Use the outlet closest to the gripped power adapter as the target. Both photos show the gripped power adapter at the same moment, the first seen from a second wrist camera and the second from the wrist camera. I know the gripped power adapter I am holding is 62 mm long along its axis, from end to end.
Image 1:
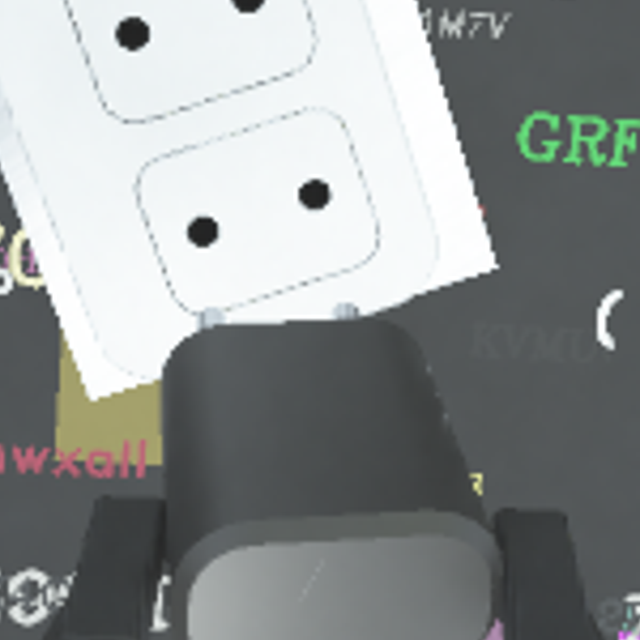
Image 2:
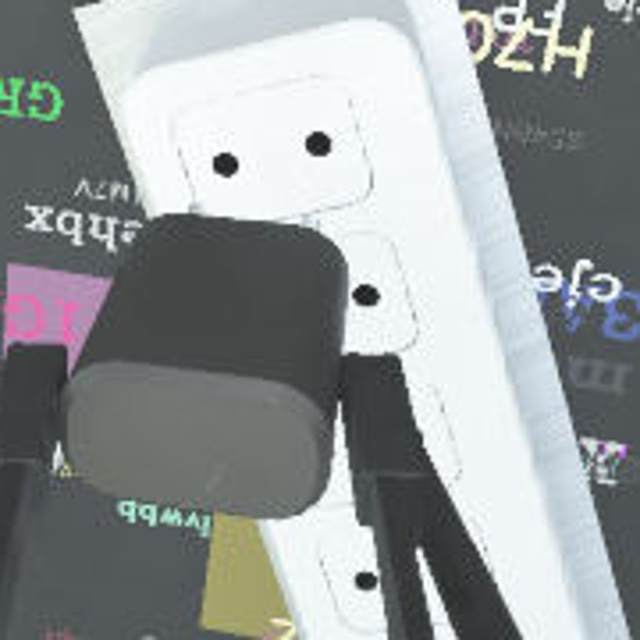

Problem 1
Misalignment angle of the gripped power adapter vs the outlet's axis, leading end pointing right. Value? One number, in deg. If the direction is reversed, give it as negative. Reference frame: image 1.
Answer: -2.2
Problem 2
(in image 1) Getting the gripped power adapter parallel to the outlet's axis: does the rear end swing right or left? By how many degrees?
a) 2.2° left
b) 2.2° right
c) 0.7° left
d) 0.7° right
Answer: a
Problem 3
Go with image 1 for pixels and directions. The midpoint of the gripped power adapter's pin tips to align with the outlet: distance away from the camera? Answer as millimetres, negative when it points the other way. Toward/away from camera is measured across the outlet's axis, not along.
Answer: -4.1
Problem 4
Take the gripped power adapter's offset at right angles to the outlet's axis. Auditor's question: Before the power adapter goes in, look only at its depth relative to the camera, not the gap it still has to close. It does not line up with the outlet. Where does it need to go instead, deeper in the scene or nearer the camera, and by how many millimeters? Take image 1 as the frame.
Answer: Nearer the camera, 4.1 mm
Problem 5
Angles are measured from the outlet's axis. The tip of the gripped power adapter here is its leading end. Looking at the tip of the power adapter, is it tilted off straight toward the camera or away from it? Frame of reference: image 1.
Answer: Toward
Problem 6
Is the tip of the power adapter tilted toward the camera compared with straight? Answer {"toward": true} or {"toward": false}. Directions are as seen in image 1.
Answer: {"toward": true}
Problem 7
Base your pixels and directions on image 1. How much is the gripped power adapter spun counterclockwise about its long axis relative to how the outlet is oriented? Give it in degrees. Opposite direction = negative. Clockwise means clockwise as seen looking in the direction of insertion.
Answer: -18.4
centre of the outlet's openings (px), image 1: (259, 213)
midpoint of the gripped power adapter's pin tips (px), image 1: (278, 316)
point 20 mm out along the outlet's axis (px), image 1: (264, 261)
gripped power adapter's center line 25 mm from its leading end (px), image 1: (298, 412)
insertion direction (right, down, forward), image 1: [-0.07, -0.21, 0.97]
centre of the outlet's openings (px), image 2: (271, 154)
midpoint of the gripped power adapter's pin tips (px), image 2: (252, 218)
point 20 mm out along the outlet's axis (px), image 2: (264, 207)
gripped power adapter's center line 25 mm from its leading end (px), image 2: (232, 294)
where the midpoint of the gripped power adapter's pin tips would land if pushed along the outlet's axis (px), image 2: (265, 136)
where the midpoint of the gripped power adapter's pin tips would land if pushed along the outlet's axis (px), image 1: (267, 236)
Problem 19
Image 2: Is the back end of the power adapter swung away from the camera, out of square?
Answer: No
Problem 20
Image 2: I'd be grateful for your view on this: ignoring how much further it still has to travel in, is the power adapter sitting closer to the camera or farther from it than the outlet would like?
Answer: closer
